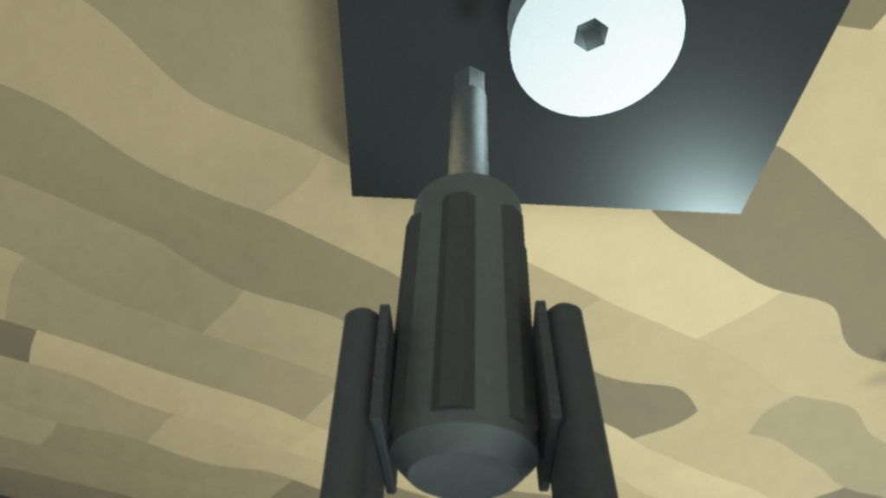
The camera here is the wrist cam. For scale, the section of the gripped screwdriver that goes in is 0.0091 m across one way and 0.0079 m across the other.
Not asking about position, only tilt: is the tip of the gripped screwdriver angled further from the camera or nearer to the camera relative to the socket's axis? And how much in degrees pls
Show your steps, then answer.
Tip at (469, 79)
50 mm back along its center line: (467, 206)
If it were straight, that would be at (472, 204)
The difference has a component of 1.6 px further from the camera
At about 3.57 px/mm, that's 1.6 / 3.57 = 0.4 mm
Its rear end leans asin(0.4 / 50) = 0° that way
=> 0°
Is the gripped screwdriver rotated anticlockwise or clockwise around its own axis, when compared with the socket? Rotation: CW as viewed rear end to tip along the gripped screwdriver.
anticlockwise
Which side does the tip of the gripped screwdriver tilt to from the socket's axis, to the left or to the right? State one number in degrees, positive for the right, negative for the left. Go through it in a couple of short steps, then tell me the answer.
Tip at (469, 79)
50 mm back along its center line: (467, 206)
If it were straight, that would be at (472, 204)
The difference has a component of 5.8 px to the left
At about 4.68 px/mm, that's 5.8 / 4.68 = 1.2 mm
Its rear end leans asin(1.2 / 50) = 1° that way, so its tip points to the right
=> 1
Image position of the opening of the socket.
(591, 35)
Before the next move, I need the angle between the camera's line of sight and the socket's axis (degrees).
29°
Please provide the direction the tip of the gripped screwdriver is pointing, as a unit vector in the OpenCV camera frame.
[0.04, -0.72, 0.69]
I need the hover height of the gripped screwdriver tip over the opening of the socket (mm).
6.7 mm
